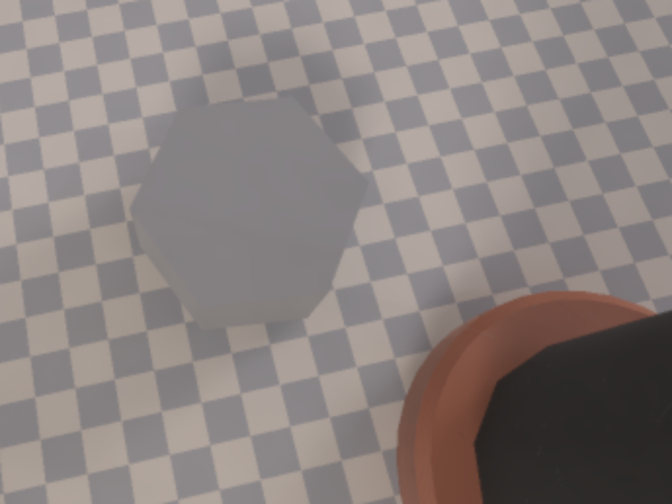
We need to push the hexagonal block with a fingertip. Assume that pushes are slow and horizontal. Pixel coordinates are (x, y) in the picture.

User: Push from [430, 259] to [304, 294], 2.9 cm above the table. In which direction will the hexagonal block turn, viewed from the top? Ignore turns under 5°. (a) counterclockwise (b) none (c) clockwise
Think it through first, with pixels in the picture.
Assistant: In the picture, it goes mostly left.
The center of mass is at [245, 217]. Projected to the push's height, it's at [248, 204].
The push's line passes below the center of mass.
Pushing left, below the center of mass, turns it clockwise.
Answer: c
